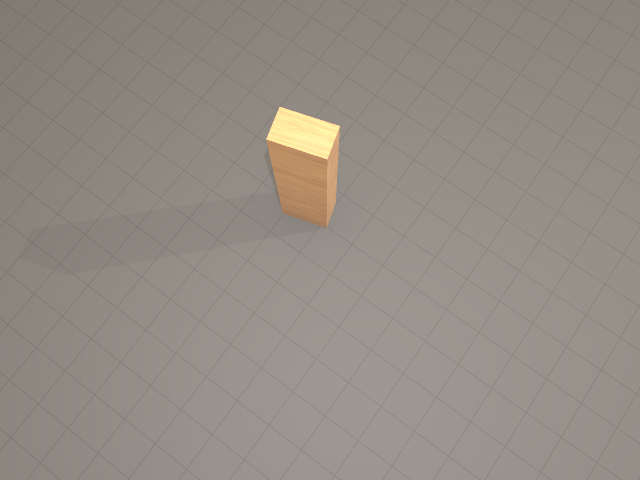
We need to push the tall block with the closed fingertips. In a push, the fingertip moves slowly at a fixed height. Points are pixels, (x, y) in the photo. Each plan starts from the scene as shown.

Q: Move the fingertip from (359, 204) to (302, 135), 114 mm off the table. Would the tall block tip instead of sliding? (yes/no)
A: yes

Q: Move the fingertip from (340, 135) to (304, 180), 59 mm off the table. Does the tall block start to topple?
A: Yes.
